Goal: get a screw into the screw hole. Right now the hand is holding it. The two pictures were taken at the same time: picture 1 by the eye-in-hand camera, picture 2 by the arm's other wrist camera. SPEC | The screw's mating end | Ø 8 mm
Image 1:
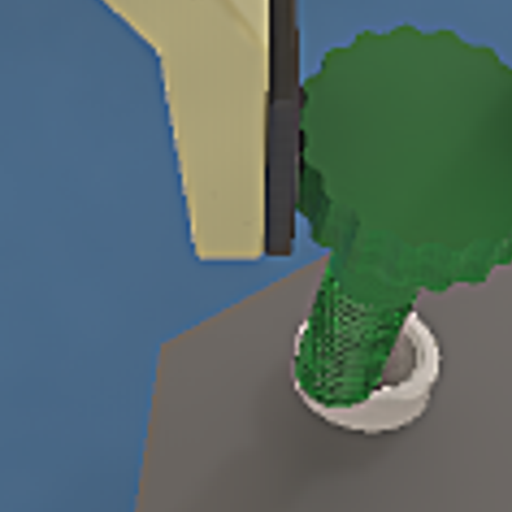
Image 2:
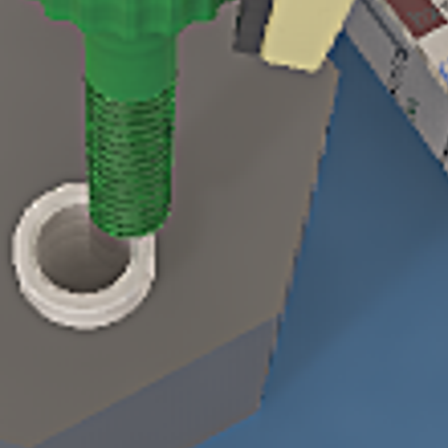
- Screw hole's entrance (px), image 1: [369, 347]
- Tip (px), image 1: [335, 371]
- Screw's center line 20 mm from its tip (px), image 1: [378, 263]
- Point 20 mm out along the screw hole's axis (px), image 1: [409, 192]
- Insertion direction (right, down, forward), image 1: [-0.09, 0.59, 0.80]
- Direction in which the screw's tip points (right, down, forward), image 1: [-0.10, 0.37, 0.92]
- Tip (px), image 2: [128, 207]
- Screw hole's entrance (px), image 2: [83, 245]
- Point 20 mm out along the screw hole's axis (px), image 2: [71, 155]
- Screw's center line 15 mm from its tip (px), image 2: [130, 102]
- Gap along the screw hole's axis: 0.001 m
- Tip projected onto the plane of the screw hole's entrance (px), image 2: [128, 212]
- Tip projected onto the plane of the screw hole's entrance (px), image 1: [333, 378]
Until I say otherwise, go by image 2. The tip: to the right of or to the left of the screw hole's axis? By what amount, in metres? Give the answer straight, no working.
0.005 m right
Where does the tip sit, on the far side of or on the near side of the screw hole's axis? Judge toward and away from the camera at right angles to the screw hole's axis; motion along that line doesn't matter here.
Far side
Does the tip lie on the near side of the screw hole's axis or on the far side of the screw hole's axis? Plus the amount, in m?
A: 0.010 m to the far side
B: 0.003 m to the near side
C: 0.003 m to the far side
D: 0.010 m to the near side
C
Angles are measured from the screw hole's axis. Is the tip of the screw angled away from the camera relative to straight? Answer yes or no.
no
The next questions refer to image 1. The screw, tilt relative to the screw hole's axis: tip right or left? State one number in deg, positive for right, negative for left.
-4
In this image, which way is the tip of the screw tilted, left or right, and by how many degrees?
Left, 4 degrees
